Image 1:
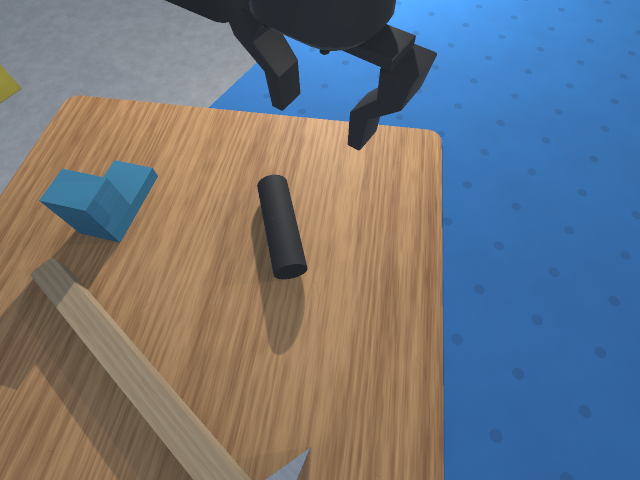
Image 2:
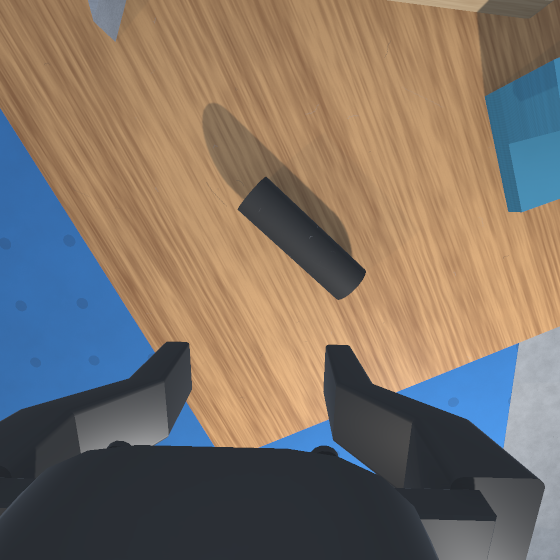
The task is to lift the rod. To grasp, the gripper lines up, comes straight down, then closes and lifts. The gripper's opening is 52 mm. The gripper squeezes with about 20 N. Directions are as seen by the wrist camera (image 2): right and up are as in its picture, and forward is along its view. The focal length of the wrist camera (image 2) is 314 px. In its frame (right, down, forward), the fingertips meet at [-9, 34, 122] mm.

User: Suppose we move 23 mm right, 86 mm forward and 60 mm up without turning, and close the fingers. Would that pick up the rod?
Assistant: No

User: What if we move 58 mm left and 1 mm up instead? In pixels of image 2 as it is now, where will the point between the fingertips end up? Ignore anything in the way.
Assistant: [108, 365]

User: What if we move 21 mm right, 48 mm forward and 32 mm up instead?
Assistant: [302, 284]

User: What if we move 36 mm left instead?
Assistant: [164, 368]

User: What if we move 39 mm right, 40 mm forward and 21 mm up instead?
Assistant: [338, 305]

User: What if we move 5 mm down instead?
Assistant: [257, 380]

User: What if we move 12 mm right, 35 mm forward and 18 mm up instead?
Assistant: [285, 312]

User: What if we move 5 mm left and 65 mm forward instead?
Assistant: [256, 337]

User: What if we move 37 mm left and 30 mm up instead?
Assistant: [161, 291]
